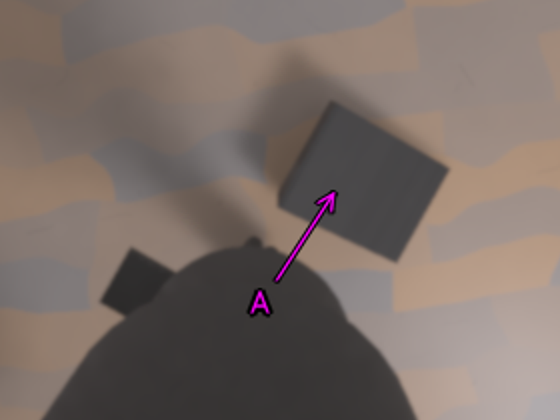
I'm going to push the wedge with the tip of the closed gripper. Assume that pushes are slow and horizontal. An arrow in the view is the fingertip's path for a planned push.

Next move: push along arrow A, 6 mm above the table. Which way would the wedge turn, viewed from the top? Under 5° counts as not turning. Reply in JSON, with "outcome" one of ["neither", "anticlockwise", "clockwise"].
{"outcome": "neither"}
